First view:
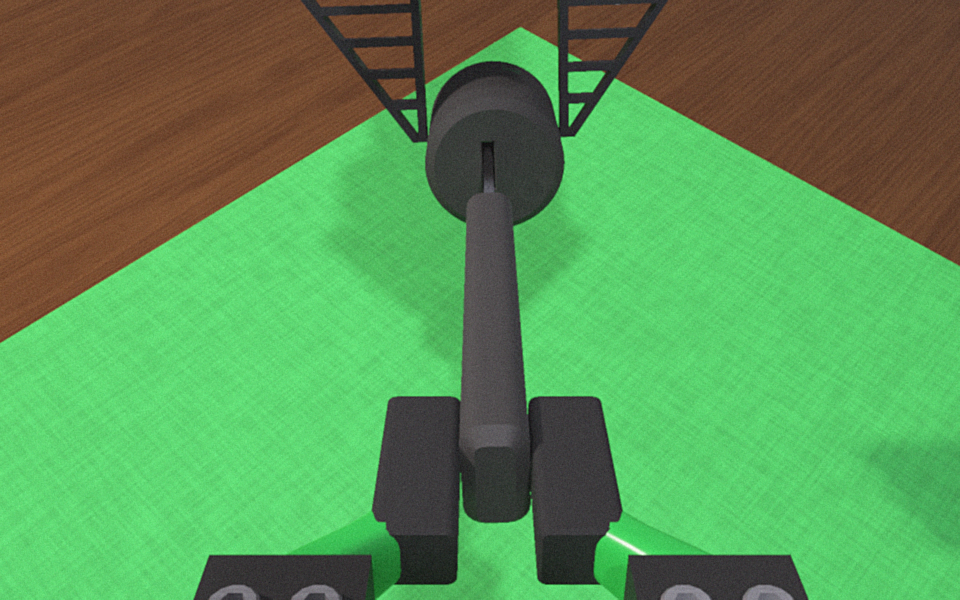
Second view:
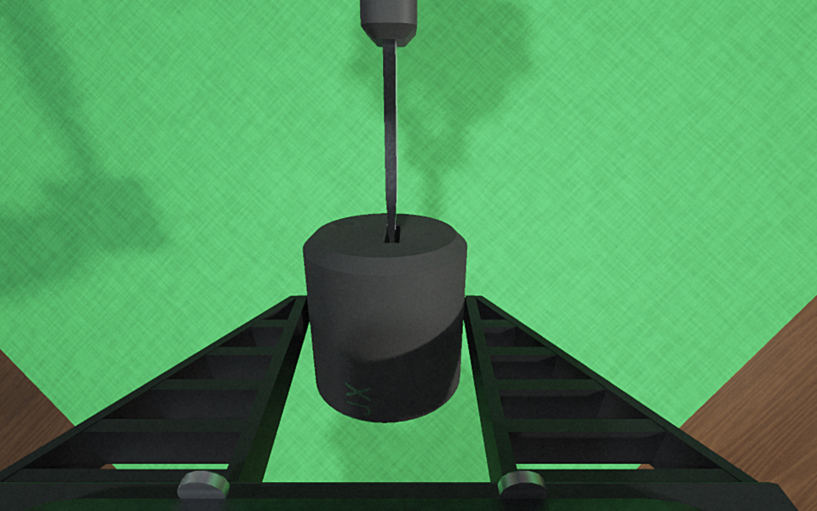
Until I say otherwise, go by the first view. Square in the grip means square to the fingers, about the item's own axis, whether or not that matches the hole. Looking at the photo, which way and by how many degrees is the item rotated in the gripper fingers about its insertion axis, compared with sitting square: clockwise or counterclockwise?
counterclockwise, 2°
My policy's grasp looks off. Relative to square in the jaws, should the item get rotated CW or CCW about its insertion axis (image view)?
CW
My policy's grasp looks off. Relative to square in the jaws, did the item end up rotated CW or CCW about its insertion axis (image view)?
CCW
